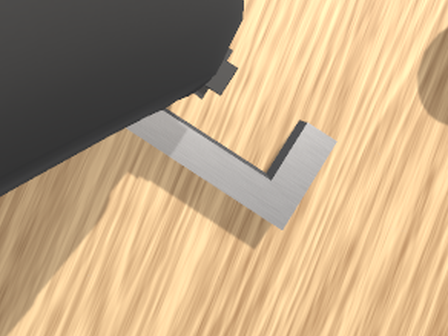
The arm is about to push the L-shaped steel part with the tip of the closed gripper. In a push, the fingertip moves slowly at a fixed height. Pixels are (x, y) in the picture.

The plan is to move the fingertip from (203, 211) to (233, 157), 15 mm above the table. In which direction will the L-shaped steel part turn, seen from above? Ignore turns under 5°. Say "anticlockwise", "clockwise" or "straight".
straight
